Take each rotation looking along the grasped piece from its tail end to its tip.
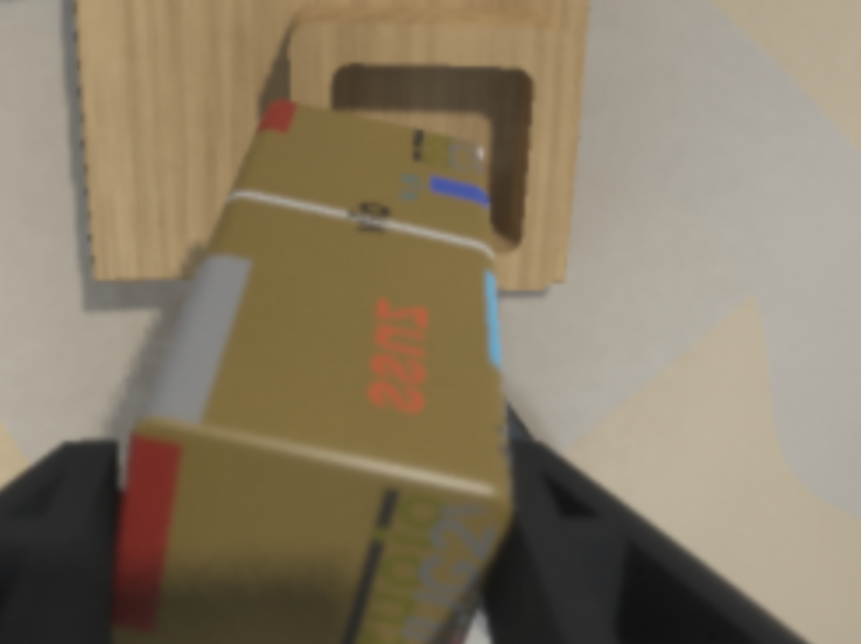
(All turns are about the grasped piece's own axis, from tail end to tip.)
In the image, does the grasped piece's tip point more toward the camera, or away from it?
away

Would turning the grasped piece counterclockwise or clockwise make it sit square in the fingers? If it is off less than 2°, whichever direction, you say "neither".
counterclockwise
